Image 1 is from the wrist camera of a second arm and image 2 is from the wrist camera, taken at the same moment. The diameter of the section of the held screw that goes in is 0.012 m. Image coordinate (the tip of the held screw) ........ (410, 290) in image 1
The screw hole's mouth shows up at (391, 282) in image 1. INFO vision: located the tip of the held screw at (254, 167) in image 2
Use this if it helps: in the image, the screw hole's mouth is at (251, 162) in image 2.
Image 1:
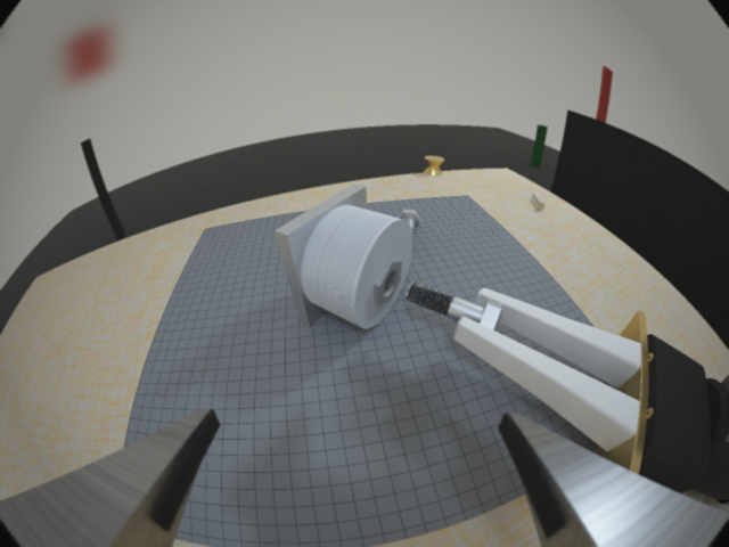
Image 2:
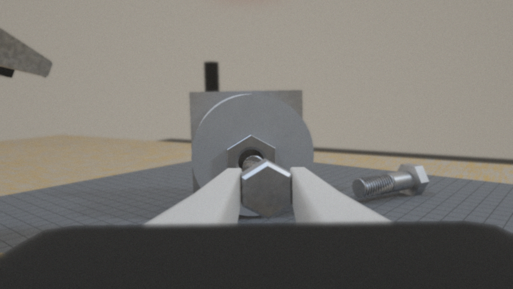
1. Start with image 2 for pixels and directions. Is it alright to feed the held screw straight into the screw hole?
Yes. It's lined up and straight, so push it straight in.
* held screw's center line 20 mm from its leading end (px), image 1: (444, 304)
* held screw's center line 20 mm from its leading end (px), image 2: (259, 175)
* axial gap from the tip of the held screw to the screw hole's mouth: 11.6 mm
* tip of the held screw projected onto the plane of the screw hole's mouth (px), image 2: (252, 163)
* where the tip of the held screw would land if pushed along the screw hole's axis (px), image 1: (391, 283)
